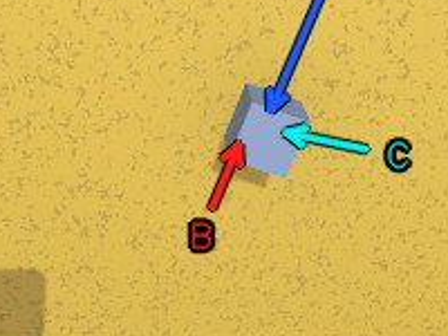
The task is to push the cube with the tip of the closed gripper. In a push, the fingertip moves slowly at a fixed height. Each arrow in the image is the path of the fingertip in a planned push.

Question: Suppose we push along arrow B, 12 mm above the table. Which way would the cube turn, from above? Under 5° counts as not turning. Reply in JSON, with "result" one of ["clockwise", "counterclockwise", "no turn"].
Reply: {"result": "clockwise"}
